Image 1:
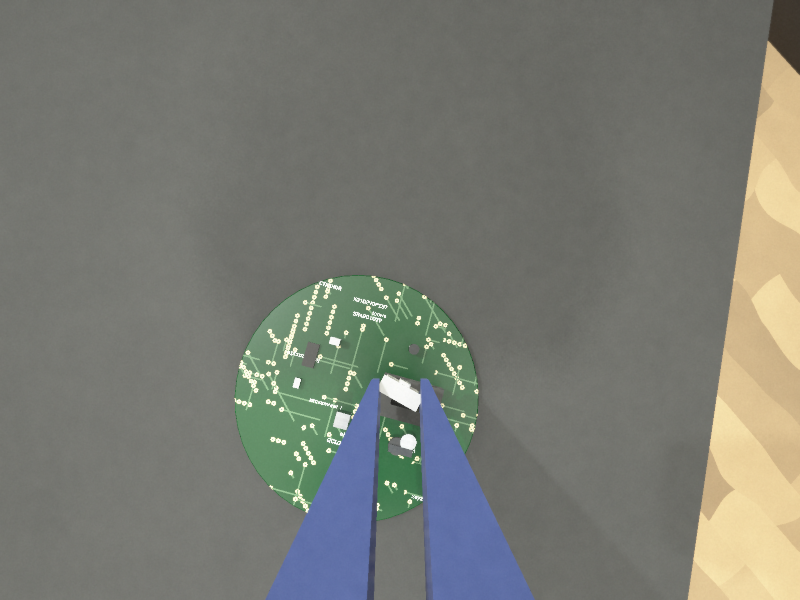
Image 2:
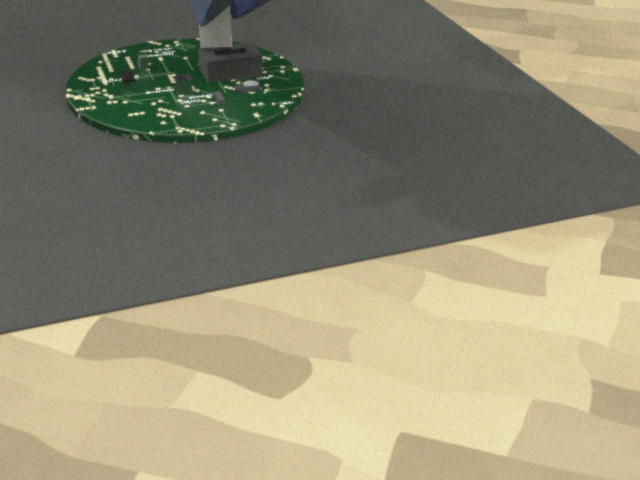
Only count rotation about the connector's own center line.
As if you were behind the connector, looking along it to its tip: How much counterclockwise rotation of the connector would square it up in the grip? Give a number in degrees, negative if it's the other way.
28.9

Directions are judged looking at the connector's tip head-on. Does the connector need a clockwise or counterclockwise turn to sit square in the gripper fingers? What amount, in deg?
28.9° clockwise
